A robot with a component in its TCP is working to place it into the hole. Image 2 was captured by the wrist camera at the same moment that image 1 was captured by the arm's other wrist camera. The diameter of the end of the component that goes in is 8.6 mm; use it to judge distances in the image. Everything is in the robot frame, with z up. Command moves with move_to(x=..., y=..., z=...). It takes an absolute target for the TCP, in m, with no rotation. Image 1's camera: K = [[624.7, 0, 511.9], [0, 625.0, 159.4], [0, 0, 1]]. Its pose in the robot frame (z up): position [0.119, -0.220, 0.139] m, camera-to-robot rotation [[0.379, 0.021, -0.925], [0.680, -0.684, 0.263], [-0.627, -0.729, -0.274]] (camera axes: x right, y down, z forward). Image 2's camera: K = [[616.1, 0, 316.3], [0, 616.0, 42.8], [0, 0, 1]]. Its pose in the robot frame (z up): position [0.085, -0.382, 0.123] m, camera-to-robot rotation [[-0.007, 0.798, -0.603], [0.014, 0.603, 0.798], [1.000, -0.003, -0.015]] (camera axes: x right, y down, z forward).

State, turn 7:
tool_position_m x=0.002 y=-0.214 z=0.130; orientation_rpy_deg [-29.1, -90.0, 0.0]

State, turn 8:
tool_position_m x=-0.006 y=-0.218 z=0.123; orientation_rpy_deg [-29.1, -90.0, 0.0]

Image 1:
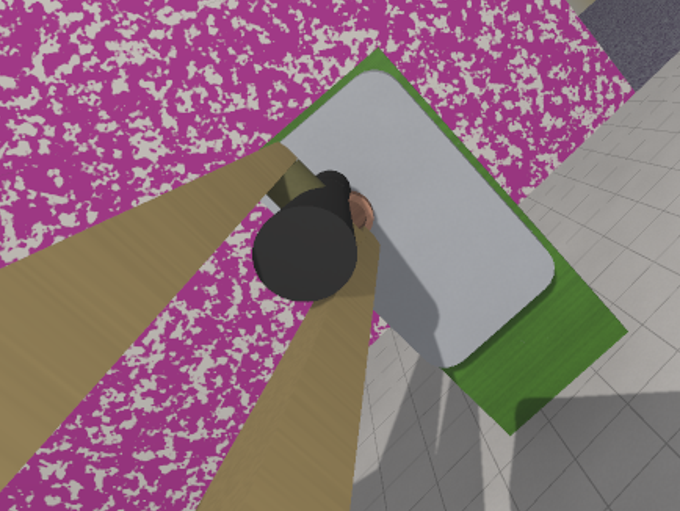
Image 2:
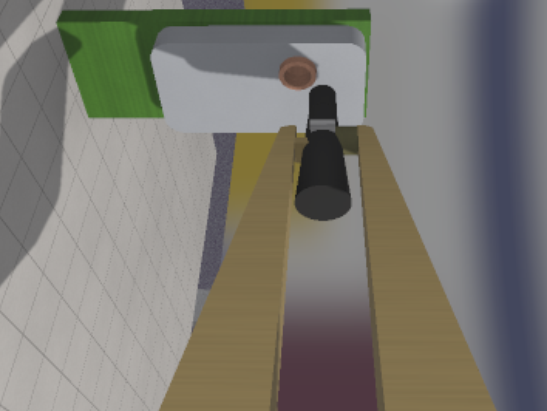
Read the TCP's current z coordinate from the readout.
0.123 m
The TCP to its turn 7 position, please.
move_to(x=0.002, y=-0.214, z=0.130)
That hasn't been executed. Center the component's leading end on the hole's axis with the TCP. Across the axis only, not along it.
move_to(x=-0.007, y=-0.221, z=0.115)
